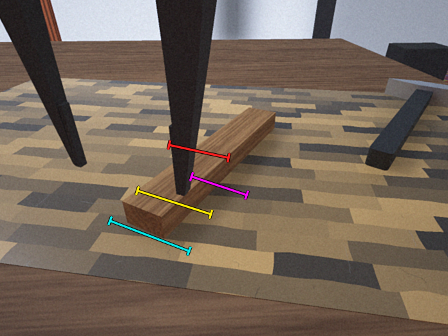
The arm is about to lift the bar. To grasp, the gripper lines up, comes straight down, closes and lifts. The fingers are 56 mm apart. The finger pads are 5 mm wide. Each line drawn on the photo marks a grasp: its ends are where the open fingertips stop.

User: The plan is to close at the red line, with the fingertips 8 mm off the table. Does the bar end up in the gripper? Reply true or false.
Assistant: false
